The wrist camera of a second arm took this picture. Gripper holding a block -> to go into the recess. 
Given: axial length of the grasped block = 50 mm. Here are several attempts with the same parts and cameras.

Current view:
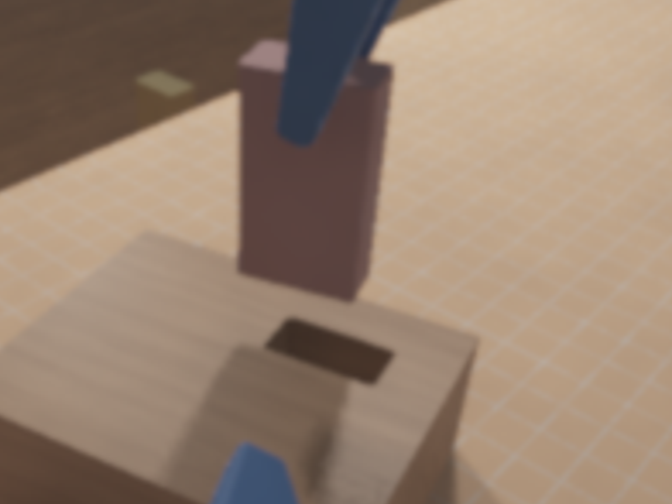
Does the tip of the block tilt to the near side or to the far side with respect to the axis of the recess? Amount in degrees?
0°
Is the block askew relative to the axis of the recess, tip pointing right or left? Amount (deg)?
0°
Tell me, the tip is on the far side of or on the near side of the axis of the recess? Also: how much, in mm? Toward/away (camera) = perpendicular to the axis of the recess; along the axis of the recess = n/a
far side, 4 mm
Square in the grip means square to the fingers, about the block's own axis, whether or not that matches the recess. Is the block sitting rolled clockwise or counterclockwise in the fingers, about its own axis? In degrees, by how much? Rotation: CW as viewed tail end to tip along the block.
0°
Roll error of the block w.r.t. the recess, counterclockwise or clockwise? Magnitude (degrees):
counterclockwise, 6°

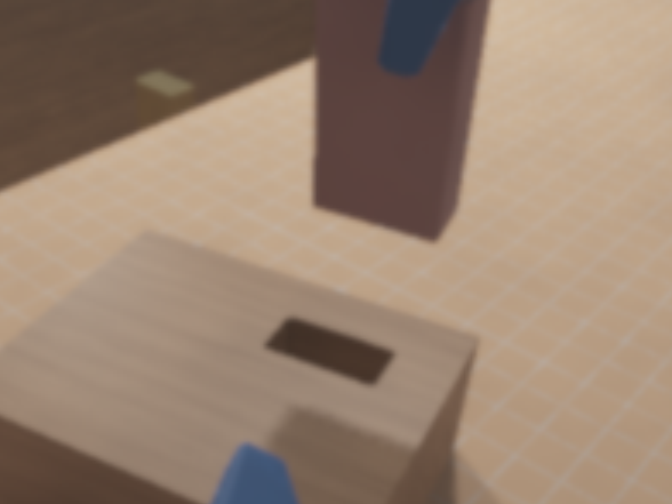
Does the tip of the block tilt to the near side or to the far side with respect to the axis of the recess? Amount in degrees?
far side, 6°
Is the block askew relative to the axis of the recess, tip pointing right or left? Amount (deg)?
right, 2°
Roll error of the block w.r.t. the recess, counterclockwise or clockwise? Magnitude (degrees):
0°

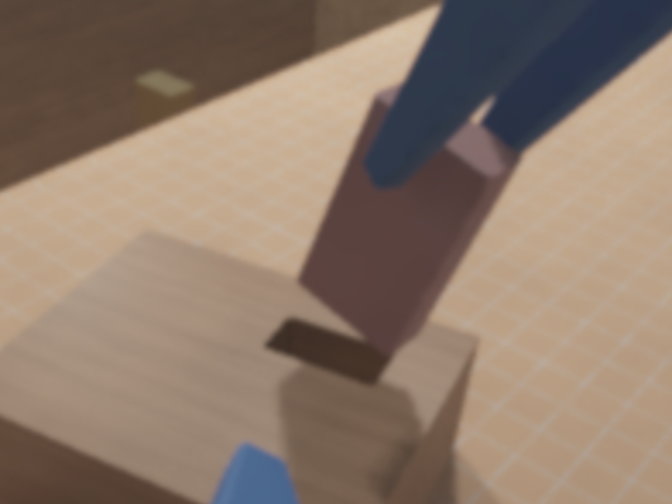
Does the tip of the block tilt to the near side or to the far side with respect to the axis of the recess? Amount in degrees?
far side, 5°
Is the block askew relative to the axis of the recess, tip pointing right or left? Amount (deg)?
left, 15°
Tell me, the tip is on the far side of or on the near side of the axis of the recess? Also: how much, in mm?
near side, 2 mm
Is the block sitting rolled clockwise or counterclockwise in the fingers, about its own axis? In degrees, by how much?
counterclockwise, 21°
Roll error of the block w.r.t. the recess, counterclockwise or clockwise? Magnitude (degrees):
clockwise, 12°

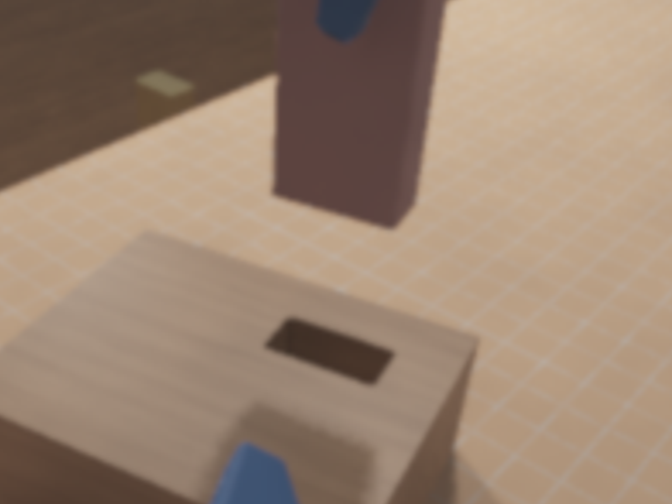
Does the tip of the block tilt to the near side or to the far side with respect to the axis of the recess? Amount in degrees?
0°
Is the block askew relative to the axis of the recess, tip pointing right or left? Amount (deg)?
0°
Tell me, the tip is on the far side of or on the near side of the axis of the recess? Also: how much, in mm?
0 mm
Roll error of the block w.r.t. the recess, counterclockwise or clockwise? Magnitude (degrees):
0°

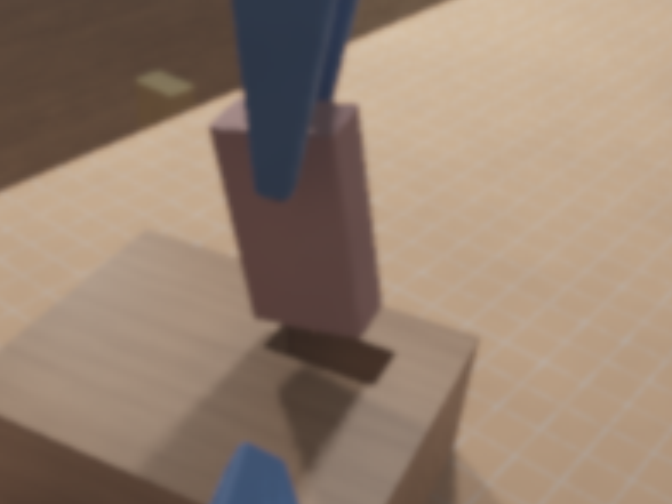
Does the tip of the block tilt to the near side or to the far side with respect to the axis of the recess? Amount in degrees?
far side, 1°
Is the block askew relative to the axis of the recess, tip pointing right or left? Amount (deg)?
right, 12°
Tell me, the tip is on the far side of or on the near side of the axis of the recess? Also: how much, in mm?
far side, 1 mm
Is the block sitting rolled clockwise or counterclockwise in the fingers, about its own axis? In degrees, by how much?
clockwise, 9°
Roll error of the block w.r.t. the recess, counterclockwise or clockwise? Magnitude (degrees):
counterclockwise, 1°

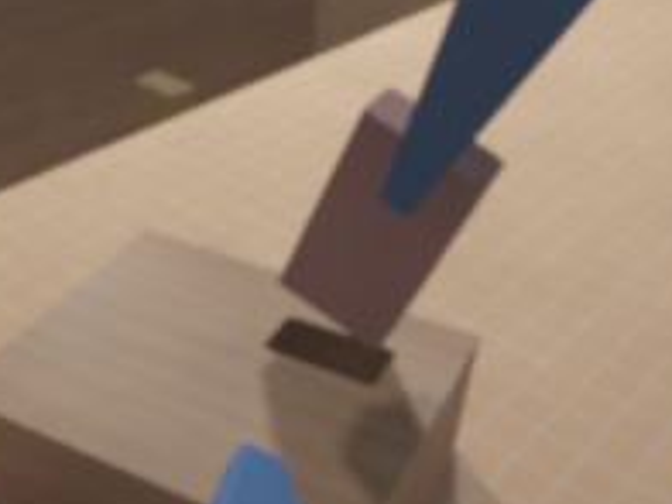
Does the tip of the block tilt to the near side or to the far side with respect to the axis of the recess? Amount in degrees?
far side, 7°
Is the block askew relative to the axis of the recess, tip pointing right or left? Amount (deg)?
left, 18°
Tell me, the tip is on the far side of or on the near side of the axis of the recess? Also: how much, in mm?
far side, 3 mm
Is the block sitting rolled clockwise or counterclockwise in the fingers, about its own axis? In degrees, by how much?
clockwise, 7°
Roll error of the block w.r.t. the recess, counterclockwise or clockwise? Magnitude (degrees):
clockwise, 2°

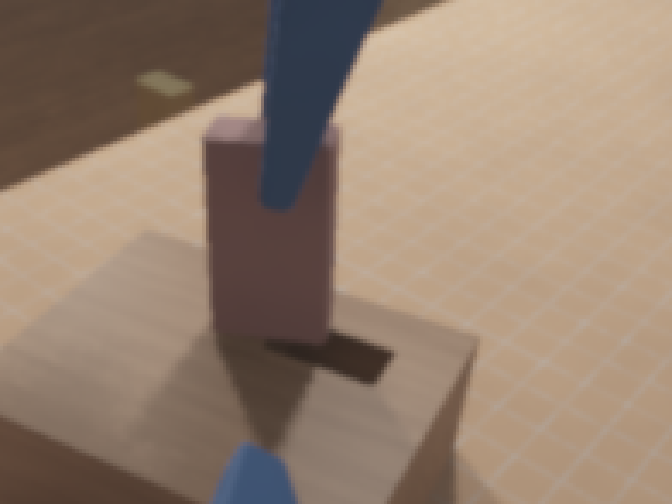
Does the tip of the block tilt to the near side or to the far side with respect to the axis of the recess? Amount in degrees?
near side, 4°
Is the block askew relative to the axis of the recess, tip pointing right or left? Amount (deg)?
right, 2°
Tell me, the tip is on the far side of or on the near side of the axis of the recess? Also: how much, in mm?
far side, 7 mm
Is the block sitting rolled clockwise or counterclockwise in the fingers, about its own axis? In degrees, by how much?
clockwise, 13°
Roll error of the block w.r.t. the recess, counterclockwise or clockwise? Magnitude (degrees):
counterclockwise, 16°
